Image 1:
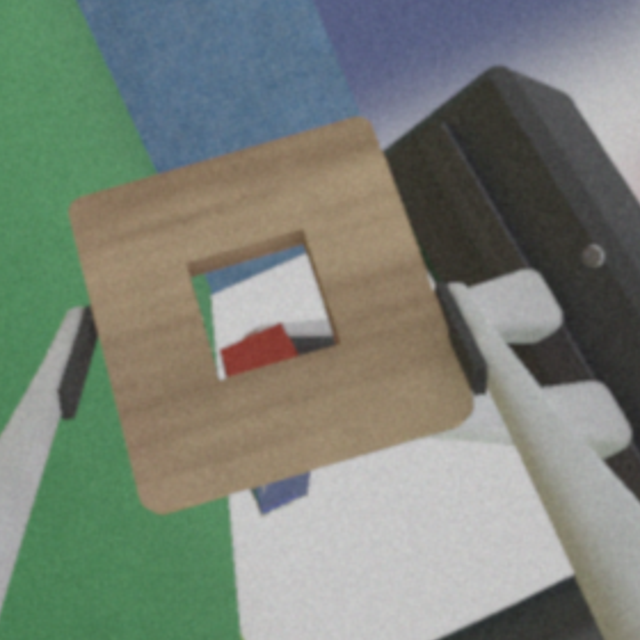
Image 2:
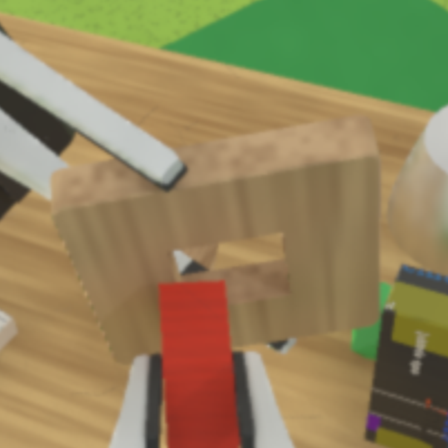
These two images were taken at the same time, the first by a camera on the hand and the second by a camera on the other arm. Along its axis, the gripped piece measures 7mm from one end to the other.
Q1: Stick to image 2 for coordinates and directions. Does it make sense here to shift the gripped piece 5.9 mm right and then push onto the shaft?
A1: Not yet. That move goes the wrong way. Tilt the gripped piece's rear end 2° right, pivoting on its leading end. Roll it 8° counterclockwise, as seen from its rear end. Shift the gripped piece 5.9 mm left. Then slide it straight on.

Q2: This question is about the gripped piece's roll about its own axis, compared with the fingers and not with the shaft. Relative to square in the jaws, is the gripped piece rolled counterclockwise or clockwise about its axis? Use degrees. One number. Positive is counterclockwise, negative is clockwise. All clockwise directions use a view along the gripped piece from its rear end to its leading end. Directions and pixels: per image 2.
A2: 13
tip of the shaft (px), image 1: (264, 366)
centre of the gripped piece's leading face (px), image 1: (263, 315)
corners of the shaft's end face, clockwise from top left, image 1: (218, 349), (281, 321), (311, 382), (247, 411)
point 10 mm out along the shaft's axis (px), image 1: (263, 345)
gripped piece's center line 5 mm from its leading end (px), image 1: (262, 306)
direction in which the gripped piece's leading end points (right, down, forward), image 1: [0.09, 0.33, 0.94]
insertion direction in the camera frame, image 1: [0.07, 0.37, 0.93]
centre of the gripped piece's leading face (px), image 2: (231, 274)
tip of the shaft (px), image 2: (191, 299)
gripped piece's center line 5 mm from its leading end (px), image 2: (227, 245)
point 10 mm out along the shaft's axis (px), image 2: (187, 240)
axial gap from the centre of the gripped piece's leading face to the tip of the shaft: 2.2 mm
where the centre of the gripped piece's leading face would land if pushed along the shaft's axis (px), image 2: (232, 287)
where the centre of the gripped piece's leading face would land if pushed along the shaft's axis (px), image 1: (264, 320)
